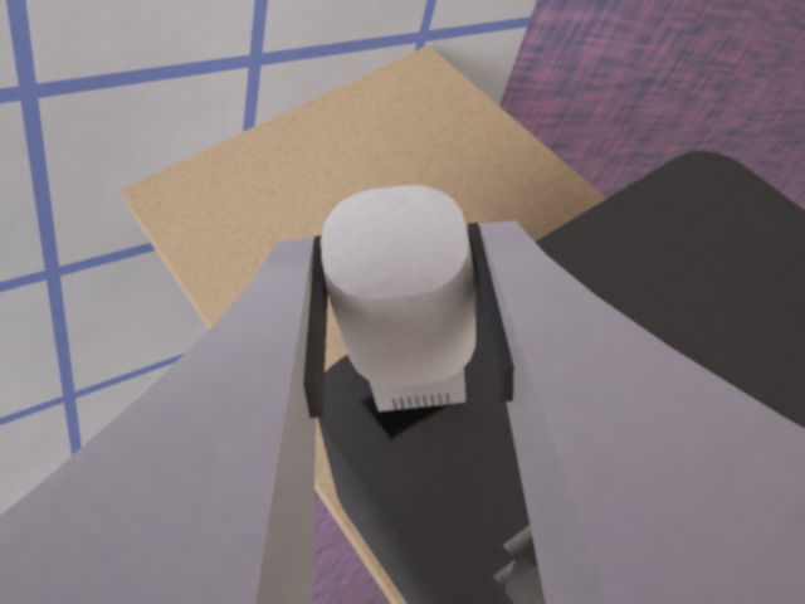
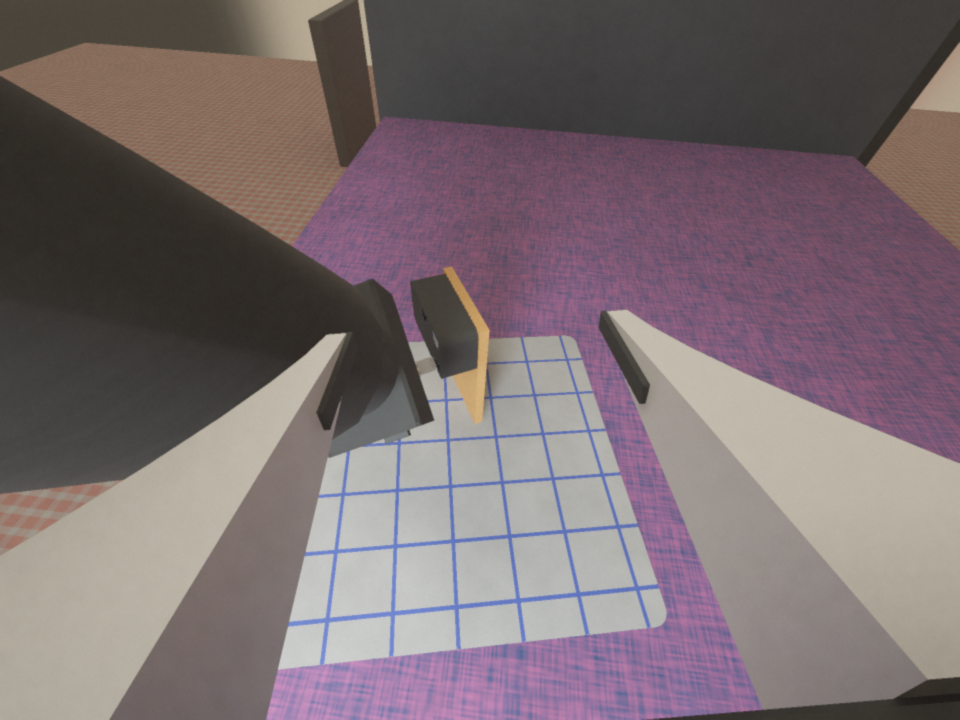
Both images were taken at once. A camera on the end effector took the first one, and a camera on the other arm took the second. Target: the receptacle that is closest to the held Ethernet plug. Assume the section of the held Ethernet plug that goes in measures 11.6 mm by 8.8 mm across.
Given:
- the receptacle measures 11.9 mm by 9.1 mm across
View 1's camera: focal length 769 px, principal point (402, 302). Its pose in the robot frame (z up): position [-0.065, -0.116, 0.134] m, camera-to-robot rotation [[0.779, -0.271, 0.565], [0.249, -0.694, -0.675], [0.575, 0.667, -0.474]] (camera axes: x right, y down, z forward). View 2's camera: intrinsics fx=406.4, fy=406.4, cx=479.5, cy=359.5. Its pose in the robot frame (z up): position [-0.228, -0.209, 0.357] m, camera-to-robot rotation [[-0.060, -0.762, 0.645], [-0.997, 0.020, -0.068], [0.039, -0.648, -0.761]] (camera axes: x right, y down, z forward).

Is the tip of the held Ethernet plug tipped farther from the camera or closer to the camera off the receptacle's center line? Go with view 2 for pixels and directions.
Farther
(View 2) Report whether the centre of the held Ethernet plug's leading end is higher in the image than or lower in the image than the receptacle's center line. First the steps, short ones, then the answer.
Tip at (434, 363), receptacle at (437, 363)
Gap along the axis ≈ 2.4 mm
Pushed straight in, it lands at (436, 362)
Its miss has a component of 1.2 px up in the image
Scale that way ≈ 1.19 px/mm
Offset = 1.2 / 1.19 = 1.0 mm
Answer: Higher
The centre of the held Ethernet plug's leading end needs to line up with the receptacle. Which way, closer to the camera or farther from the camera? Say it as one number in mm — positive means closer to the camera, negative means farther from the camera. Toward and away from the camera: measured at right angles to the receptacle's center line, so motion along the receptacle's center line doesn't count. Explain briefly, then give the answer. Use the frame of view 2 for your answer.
View 2: tip at (434, 363), receptacle at (437, 363)
View 1: tip at (420, 384), receptacle at (412, 397)
Let g be the gap along the axis, d the offset away from view 2's camera, and s the offset downward in view 2
s ≈ -1.0 mm
In view 2 it looks 2.5 mm out along the axis: 0.98 g + 0.17 d = 2.5
In view 1 it looks 1.8 mm out along the axis: 0.46 g + 0.88 d + 0.07 s = 1.8
Solving: g = 2.4 mm, d = 0.9 mm
Answer: 0.9
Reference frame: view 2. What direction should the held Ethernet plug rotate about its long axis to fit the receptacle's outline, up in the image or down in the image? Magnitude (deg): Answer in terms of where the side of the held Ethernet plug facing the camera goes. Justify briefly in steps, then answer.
Across its tip, its midline runs from (431, 356) to (436, 369)
Matched to the receptacle, that would run from (431, 358) to (436, 368)
So it's rolled about 31° down in the image
Answer: Up, 31 deg
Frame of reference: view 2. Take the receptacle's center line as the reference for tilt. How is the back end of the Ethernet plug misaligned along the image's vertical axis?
Tilted down
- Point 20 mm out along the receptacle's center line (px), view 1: (411, 317)
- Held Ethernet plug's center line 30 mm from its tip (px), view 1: (398, 266)
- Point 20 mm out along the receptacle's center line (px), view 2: (414, 370)
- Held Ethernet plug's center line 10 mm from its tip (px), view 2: (422, 367)
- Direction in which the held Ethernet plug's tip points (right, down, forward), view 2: [0.87, -0.33, 0.36]
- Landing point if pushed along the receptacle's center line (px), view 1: (420, 392)
